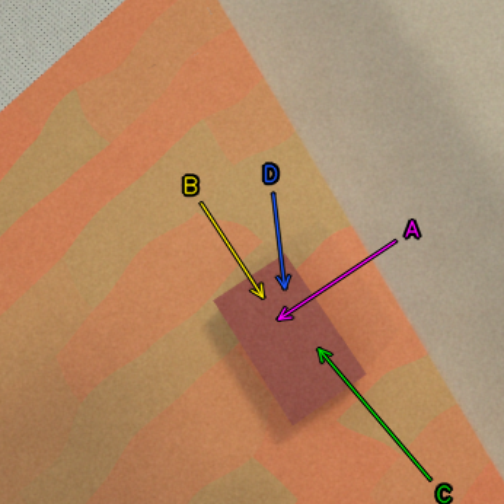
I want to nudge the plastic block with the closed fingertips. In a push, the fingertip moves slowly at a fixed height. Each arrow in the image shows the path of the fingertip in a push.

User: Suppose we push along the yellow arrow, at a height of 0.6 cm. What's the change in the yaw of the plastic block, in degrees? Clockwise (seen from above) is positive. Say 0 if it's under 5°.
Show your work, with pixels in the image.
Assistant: The push goes from (201, 203) to (262, 297).
In the image, it goes mostly down.
The center of mass is at (290, 338).
The push's line passes through the center of mass.
Pushing down, through the center of mass, slides it with almost no turn.
Answer: 0
